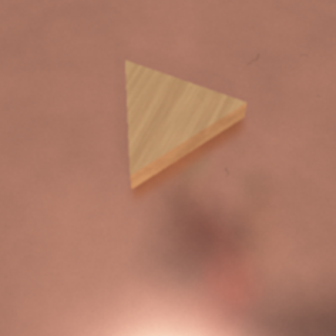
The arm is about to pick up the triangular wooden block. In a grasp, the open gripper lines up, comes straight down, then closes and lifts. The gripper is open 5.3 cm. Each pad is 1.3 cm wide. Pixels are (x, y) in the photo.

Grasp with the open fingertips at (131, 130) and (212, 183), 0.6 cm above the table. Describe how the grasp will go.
A finger hits the triangular wooden block on the way in.
